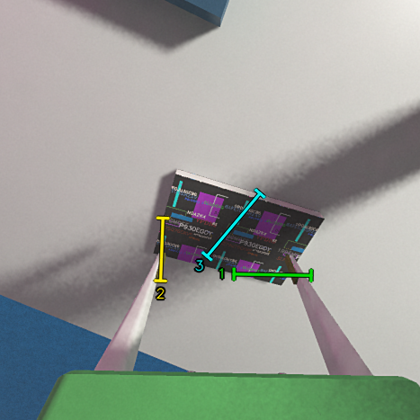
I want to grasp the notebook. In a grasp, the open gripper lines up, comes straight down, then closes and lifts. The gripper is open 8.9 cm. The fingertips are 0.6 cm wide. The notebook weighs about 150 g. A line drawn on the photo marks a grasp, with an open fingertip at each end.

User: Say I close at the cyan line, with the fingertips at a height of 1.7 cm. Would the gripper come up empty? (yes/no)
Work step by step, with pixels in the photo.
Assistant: Open fingertips: (207, 256) and (259, 193)
Way in: clear.
Between the pads: nothing. They close 0.4 cm short of it.
Answer: yes
